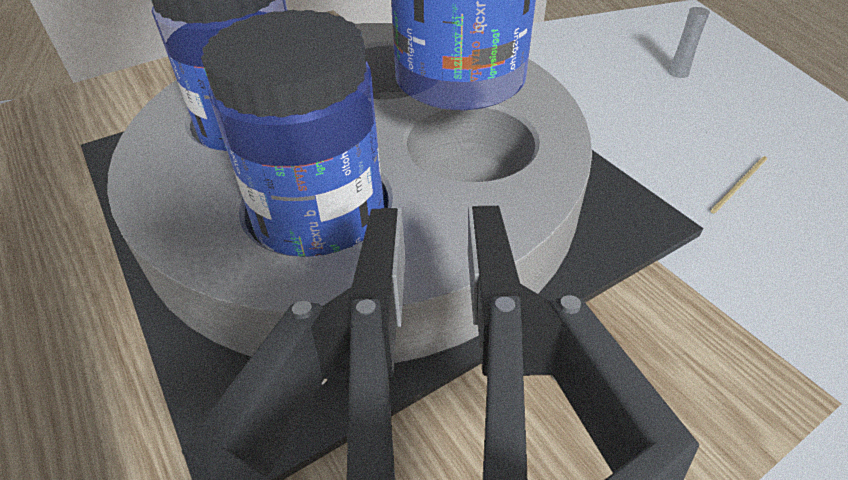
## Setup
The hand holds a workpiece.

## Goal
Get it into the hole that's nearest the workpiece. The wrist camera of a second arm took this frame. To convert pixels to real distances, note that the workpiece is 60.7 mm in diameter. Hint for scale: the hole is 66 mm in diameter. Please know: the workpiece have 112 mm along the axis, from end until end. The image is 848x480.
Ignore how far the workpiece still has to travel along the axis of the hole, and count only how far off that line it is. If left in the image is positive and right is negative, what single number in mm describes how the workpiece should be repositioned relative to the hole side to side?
-6 mm
